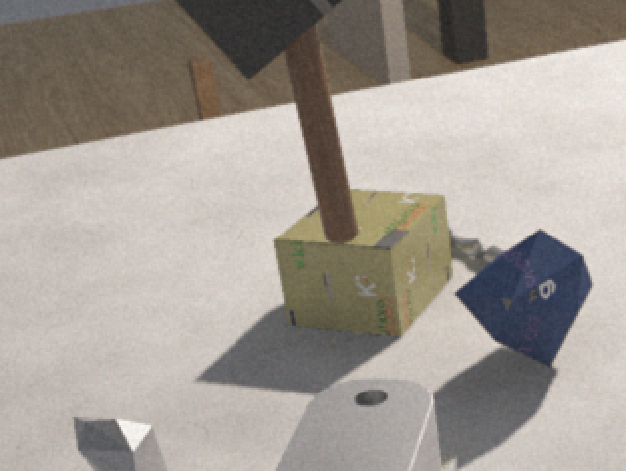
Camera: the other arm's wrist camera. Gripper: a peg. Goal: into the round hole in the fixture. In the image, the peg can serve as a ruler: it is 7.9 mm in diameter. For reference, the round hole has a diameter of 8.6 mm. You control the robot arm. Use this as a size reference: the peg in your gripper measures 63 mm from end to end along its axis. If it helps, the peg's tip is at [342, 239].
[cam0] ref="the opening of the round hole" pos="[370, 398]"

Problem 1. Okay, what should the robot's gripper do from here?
Swing the peg's rear end 3.2° right, pivoting on its tip. Shift the peg 0.9 mm right and 3.2 mm away from the camera. Then slide it straight in.
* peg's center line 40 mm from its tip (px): [306, 67]
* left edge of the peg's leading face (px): [330, 241]
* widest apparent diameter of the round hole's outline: 34 px
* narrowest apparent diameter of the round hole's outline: 17 px
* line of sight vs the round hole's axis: 60.2°
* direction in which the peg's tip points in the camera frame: [0.12, 0.85, 0.51]
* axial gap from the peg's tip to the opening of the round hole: 44.6 mm
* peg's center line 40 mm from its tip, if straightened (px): [316, 66]
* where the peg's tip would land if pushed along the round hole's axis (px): [367, 404]
